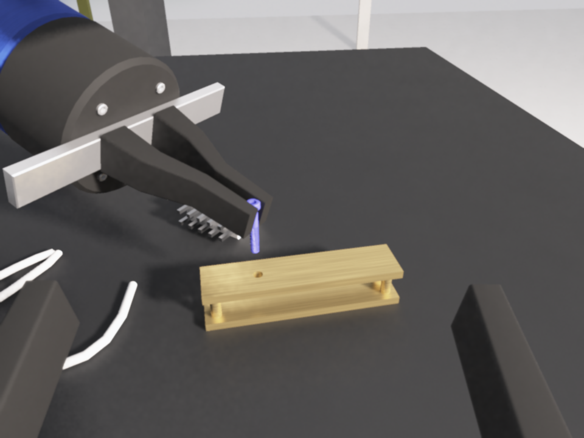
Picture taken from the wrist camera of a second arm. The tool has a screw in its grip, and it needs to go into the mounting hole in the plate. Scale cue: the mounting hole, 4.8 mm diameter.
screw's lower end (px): [255, 250]
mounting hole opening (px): [257, 274]
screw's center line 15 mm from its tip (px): [253, 223]
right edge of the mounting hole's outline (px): [262, 274]
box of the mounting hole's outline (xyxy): [252, 271, 262, 277]
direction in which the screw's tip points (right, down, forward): [-0.01, 0.84, 0.55]
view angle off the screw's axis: 53°
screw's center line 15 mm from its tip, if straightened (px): [253, 223]
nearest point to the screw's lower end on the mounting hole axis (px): [256, 250]
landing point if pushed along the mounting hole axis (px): [256, 274]
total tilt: 1°
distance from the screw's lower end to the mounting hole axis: 0.8 mm
